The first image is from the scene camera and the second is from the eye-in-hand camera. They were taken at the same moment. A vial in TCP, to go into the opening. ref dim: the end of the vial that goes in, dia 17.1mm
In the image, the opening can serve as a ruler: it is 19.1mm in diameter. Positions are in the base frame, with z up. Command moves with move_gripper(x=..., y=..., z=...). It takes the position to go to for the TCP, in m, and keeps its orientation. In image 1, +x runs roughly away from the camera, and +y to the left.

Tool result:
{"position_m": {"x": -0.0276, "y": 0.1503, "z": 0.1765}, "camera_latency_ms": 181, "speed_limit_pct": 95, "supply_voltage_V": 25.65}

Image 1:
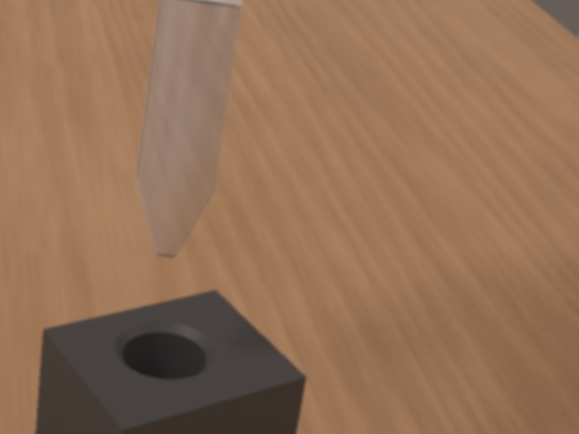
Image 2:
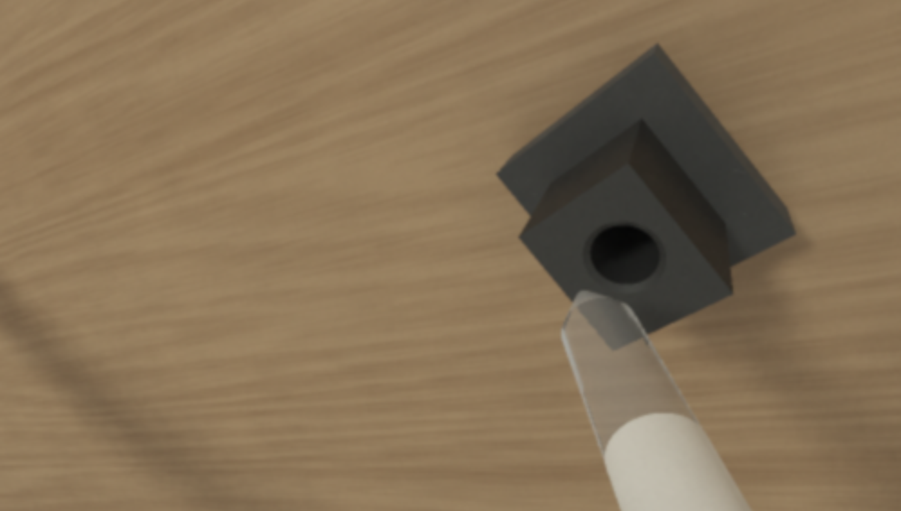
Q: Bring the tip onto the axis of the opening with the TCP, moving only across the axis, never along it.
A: move_gripper(x=-0.0211, y=0.1478, z=0.1765)
